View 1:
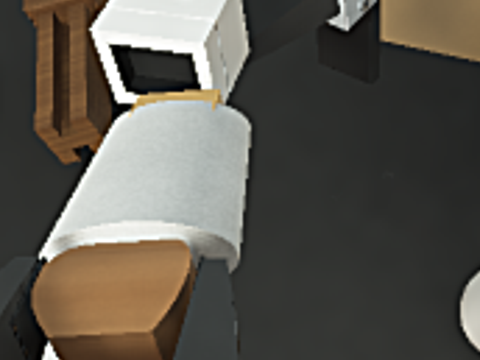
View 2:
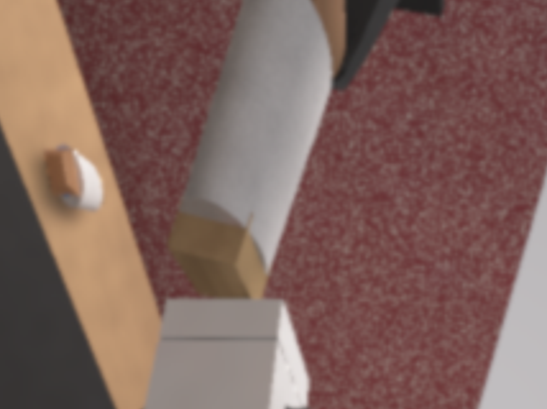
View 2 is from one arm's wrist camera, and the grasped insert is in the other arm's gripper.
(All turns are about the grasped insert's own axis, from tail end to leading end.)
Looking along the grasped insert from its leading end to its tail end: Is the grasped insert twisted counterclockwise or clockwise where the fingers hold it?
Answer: Clockwise

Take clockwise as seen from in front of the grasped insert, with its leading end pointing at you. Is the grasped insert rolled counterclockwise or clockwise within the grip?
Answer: Clockwise

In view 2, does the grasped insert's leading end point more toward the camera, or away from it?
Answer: Toward

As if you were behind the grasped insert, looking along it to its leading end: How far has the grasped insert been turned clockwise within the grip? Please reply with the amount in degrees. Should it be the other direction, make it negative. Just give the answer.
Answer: -4.8
